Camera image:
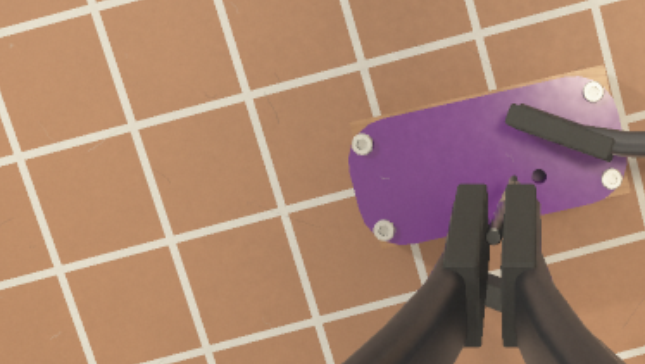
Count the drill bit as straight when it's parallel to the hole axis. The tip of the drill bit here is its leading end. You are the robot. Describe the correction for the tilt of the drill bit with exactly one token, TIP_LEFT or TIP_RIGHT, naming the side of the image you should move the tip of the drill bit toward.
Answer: TIP_LEFT

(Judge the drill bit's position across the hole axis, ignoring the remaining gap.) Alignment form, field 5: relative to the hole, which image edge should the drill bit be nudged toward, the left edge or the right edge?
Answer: Right edge

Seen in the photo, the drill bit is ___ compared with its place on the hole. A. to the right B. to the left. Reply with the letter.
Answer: B

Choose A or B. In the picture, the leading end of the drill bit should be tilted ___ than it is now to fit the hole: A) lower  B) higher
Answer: A

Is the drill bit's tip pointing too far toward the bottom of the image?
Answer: No
